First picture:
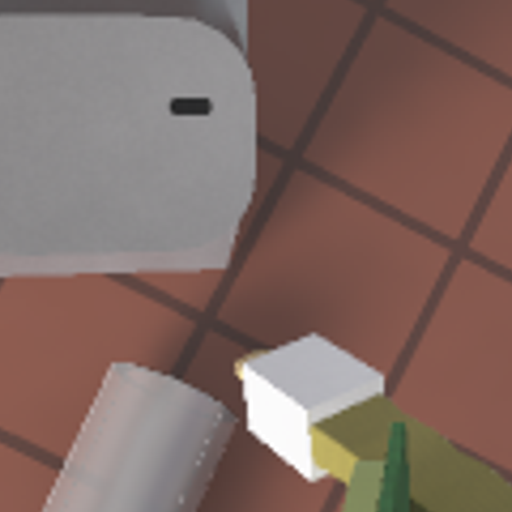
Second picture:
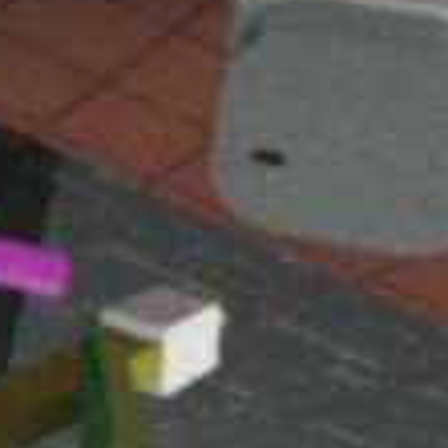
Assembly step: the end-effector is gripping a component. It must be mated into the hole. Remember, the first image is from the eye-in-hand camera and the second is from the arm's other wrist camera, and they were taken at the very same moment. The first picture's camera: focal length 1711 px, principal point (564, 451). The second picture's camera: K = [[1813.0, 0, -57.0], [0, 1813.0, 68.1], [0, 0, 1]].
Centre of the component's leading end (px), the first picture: (251, 359)
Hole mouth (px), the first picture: (191, 106)
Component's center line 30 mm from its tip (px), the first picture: (449, 501)
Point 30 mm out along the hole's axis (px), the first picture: (215, 212)
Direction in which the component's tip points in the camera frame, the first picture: [-0.68, -0.44, 0.59]
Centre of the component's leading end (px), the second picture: (212, 312)
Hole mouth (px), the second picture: (266, 157)
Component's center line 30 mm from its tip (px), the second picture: (49, 393)
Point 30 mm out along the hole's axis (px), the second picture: (243, 231)
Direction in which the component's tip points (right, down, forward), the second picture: [0.68, -0.19, 0.71]
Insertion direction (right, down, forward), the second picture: [0.26, -0.28, 0.92]
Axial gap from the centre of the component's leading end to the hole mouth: 59.7 mm
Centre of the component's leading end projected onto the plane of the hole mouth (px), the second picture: (263, 147)
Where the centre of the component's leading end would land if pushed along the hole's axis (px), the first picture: (196, 117)
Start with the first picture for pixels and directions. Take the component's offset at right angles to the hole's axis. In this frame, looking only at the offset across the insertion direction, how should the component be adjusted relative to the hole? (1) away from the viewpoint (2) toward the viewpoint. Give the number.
2
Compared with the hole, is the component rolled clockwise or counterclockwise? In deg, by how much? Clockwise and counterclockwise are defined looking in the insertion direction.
Hard to tell from this view: probably between 17° clockwise and 11° counterclockwise. A closer look or another angle would help.
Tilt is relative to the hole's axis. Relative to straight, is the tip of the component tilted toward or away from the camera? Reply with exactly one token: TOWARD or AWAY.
TOWARD
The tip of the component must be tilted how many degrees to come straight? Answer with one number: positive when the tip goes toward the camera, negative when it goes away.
-4°
